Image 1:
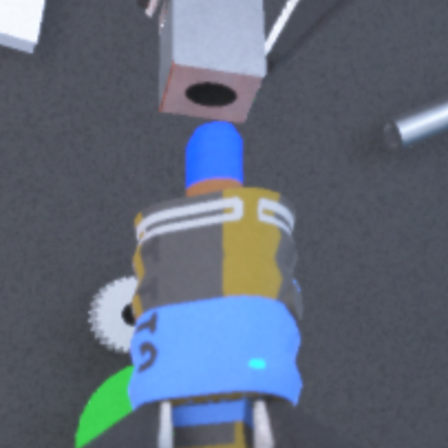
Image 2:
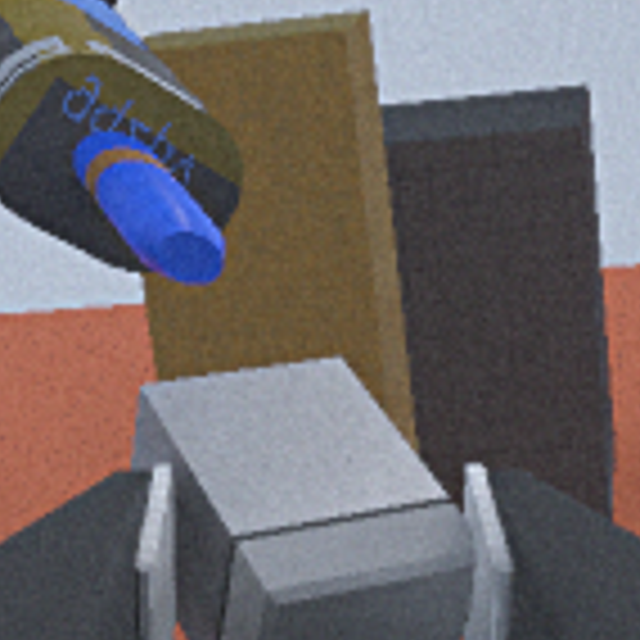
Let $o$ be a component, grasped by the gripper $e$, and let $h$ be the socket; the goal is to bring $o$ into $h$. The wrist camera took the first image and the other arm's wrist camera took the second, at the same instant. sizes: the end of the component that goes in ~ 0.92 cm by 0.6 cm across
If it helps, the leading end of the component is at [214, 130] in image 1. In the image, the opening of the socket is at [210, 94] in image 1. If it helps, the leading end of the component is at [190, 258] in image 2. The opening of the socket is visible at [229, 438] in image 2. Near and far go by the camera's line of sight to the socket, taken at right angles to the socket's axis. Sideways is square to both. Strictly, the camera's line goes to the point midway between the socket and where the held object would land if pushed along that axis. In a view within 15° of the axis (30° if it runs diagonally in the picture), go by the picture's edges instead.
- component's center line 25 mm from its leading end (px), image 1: [213, 268]
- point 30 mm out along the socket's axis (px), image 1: [213, 240]
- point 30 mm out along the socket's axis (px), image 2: [98, 238]
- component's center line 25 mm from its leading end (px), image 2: [86, 129]
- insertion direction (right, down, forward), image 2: [0.41, 0.58, -0.71]
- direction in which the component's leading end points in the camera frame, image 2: [0.42, 0.53, -0.74]
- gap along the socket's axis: 13.9 mm
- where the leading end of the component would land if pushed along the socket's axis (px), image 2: [259, 355]
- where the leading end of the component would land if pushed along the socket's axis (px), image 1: [213, 63]

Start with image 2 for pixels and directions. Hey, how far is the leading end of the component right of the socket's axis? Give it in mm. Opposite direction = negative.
5.4

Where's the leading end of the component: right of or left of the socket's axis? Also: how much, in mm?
5.4 mm right

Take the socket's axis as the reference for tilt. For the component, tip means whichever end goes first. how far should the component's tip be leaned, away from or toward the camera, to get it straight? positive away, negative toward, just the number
+3°

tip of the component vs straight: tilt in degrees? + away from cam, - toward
-3°

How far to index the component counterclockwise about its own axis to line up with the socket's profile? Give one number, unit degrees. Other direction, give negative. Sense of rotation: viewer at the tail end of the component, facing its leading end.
-33

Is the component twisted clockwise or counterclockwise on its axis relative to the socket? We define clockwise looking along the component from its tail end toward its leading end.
counterclockwise

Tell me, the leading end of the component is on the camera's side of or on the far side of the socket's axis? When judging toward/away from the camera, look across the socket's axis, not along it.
camera's side
